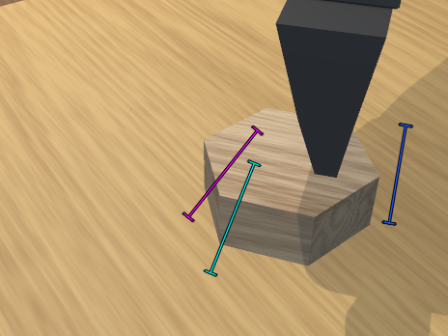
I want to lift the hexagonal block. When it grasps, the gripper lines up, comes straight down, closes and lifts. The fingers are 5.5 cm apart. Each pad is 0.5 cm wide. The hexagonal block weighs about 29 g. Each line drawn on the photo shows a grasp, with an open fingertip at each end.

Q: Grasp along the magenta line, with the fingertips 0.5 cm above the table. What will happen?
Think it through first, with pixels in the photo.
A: Open fingertips: (188, 217) and (257, 130)
Way in: clear.
The fingers overlap it by 1.6 cm from their tips.
They meet a corner or a slope.
That's too steep for friction to hold.
Answer: It slips out as the fingers close.
